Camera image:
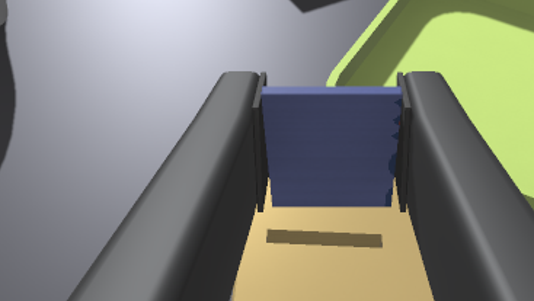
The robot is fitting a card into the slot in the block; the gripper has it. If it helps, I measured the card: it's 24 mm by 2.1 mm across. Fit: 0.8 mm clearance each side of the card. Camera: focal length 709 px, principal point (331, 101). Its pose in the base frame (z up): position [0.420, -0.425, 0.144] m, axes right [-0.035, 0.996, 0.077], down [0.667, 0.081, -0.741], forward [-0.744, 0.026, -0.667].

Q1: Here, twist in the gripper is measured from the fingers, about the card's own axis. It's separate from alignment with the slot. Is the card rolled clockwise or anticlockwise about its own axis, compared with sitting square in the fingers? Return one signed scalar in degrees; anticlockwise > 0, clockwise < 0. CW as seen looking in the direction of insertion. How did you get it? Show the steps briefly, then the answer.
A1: Across its lower end, its midline runs from (272, 203) to (390, 203)
Square in the fingers, that would run from (272, 203) to (390, 203)
So it's rolled about 0°
So: 0
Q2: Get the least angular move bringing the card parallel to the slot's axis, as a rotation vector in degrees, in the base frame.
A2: [-4, -3, 0]
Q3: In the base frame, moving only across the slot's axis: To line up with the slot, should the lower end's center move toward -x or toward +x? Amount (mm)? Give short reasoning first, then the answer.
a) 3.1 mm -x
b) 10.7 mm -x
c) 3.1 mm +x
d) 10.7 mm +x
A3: Move to the right ≈ -0.6 mm, along [0.05, 1.00, 0.00]
Move further from the camera ≈ 3.1 mm, along [-1.00, 0.05, 0.00]
x: -0.6 × 0.05 + 3.1 × -1.0 = -3.1 mm
So: a
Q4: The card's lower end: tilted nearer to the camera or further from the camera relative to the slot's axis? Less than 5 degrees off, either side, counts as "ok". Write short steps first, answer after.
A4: Lower end at (331, 203)
30 mm back along its center line: (331, 98)
If it were straight, that would be at (345, 92)
The difference has a component of 6.9 px nearer to the camera
At about 3.8 px/mm, that's 6.9 / 3.8 = 1.8 mm
Its rear end leans asin(1.8 / 30) = 3° that way, so its lower end points further from the camera
So: ok
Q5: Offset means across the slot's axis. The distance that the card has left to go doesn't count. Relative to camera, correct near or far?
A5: Far
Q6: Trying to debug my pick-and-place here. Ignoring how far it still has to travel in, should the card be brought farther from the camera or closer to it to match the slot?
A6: Farther
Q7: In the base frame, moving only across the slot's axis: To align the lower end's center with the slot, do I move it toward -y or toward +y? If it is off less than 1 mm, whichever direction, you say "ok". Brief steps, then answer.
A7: Move to the right ≈ -0.6 mm, along [0.05, 1.00, 0.00]
Move further from the camera ≈ 3.1 mm, along [-1.00, 0.05, 0.00]
y: -0.6 × 1.0 + 3.1 × 0.05 = -0.4 mm
So: ok
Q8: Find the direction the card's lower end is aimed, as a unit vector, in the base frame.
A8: [-0.06, 0.08, -1.00]
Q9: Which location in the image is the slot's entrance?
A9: (324, 238)
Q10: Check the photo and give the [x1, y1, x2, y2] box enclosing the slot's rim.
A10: [266, 229, 382, 248]
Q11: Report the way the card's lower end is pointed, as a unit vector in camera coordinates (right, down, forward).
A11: [0.00, 0.71, 0.71]
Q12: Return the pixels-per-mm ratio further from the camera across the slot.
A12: 3.7
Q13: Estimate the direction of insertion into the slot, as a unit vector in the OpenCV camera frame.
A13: [-0.08, 0.74, 0.67]
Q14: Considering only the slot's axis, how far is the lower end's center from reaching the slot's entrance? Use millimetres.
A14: 16.0 mm
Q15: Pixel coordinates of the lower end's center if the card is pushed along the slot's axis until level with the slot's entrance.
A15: (326, 250)
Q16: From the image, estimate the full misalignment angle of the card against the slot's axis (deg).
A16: 5 degrees
